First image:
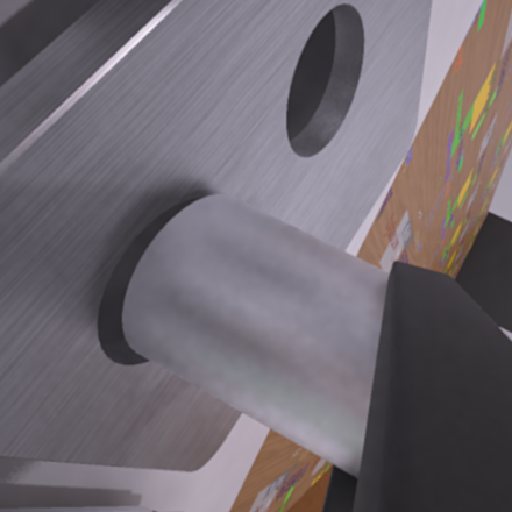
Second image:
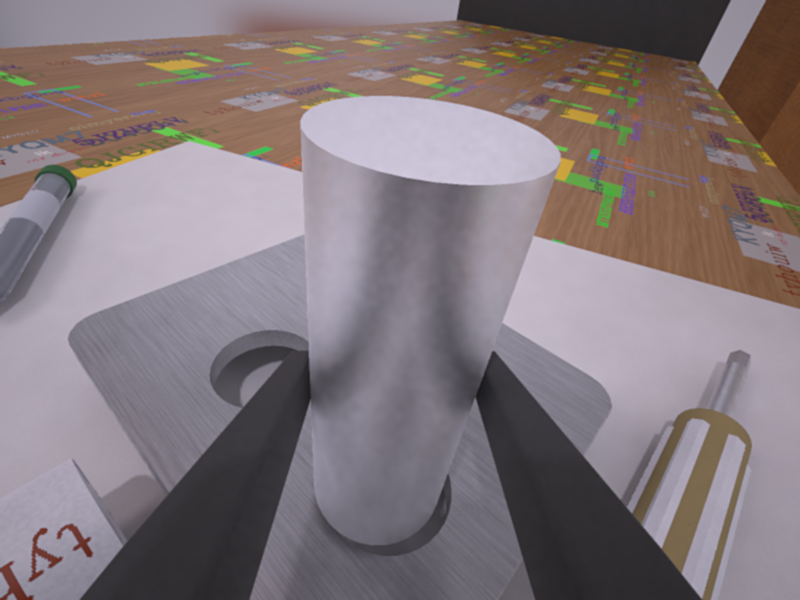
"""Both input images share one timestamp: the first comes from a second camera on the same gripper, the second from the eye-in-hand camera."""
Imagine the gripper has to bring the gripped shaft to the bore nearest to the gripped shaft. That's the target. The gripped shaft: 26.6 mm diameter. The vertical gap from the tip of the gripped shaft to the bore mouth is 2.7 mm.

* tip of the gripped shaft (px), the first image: (195, 276)
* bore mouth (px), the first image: (176, 282)
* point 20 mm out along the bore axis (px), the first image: (288, 342)
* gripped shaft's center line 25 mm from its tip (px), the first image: (340, 353)
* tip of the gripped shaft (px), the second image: (377, 476)
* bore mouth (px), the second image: (387, 484)
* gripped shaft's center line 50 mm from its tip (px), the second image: (406, 292)
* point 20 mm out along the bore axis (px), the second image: (398, 430)
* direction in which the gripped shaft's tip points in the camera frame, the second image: [-0.11, 0.78, 0.62]
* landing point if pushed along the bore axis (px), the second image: (376, 482)
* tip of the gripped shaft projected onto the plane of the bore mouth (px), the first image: (180, 268)
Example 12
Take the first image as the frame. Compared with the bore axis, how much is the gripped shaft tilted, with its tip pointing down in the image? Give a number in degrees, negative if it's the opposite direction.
0
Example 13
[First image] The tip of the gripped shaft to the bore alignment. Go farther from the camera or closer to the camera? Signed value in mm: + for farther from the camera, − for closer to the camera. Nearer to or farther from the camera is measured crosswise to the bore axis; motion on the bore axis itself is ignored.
1
